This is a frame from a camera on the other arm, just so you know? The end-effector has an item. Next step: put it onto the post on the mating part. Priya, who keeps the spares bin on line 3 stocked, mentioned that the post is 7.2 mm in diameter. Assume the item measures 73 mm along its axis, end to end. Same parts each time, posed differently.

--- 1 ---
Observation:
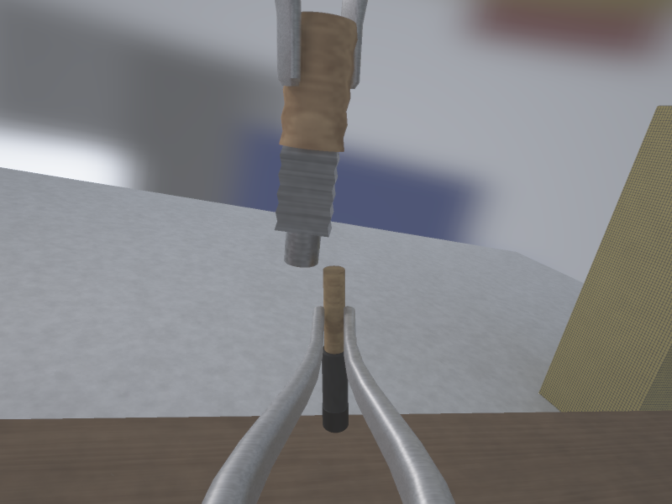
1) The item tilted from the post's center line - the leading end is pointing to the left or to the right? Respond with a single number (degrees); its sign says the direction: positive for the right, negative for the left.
-7
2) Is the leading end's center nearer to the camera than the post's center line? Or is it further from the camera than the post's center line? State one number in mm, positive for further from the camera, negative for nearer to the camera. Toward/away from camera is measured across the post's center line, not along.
5.7
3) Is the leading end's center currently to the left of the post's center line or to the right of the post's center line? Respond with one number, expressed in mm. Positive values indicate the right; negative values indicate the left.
-10.8
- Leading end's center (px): (301, 262)
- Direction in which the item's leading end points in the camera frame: [-0.11, 0.95, 0.29]

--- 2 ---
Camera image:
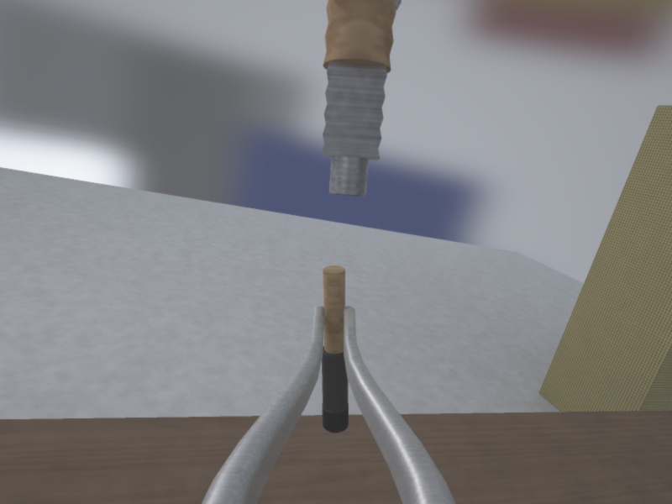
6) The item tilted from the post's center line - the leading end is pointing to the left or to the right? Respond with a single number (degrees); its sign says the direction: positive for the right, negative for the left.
-4
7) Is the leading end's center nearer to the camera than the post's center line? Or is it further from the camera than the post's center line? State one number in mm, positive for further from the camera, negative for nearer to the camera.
3.7
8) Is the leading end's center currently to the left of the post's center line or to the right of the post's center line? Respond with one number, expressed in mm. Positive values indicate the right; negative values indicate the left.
4.4
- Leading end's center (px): (347, 194)
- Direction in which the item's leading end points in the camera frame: [-0.07, 0.98, 0.18]

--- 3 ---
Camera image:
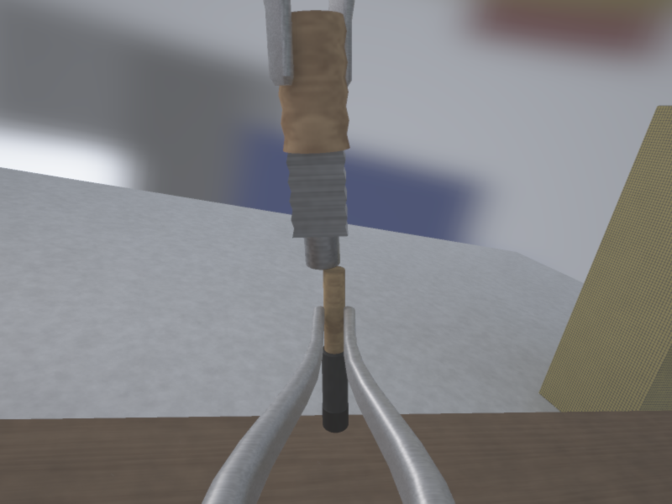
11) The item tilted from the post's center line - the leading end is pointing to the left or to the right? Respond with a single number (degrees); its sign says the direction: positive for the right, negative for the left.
2
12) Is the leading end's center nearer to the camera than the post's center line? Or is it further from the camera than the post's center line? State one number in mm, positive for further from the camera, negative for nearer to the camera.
4.7
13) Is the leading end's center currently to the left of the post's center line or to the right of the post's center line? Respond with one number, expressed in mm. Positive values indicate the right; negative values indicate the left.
-3.6
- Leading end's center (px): (323, 263)
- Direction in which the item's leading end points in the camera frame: [0.04, 0.93, 0.35]
